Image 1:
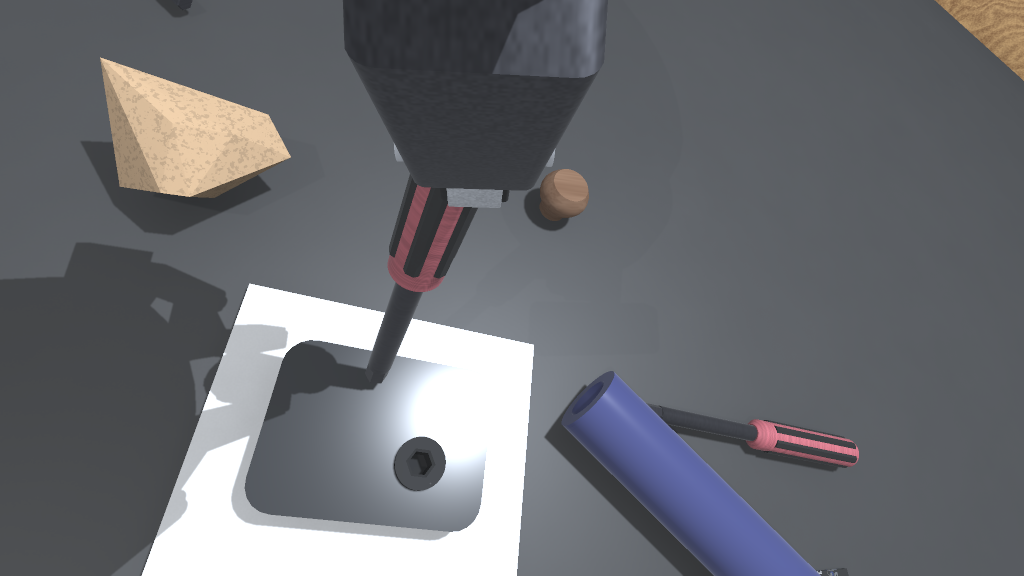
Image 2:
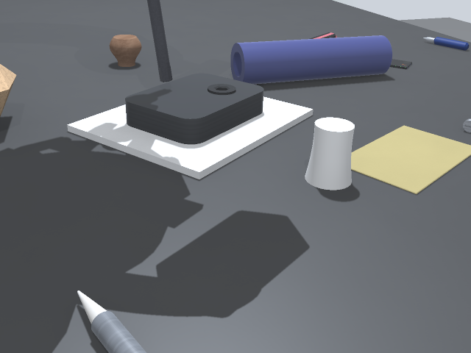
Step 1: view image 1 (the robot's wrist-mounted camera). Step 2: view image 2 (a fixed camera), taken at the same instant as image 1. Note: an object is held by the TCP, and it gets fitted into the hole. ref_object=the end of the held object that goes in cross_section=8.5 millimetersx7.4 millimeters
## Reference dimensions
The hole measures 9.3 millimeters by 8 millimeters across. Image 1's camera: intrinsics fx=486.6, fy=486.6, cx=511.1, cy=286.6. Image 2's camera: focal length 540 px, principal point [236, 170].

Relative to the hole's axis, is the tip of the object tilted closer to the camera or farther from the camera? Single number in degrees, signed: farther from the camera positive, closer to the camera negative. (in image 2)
-7
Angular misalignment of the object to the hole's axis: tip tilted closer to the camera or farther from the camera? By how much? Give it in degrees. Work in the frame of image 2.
7° closer
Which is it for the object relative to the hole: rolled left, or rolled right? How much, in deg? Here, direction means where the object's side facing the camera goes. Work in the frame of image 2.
7° right
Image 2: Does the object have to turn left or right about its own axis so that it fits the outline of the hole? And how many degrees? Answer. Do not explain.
7° left
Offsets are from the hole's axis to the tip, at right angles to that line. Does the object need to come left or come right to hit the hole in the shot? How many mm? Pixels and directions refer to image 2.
Right, 37.7 mm
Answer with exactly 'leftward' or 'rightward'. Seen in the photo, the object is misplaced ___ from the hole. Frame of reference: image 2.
leftward
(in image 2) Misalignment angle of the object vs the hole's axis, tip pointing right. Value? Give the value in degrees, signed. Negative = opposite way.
8
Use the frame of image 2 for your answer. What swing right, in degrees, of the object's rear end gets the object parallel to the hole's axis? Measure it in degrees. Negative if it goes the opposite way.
8
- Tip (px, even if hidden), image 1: [376, 374]
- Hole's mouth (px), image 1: [420, 462]
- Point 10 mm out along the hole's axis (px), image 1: [426, 460]
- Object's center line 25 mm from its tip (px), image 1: [387, 345]
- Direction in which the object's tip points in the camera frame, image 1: [-0.37, 0.54, 0.76]
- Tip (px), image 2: [166, 81]
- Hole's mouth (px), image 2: [221, 88]
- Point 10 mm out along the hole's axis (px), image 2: [222, 74]
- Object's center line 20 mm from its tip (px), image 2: [161, 51]
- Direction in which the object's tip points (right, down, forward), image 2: [0.12, 0.94, 0.33]
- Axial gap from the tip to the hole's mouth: 4.6 mm
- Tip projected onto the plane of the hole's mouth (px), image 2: [166, 87]
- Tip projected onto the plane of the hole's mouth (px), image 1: [374, 377]
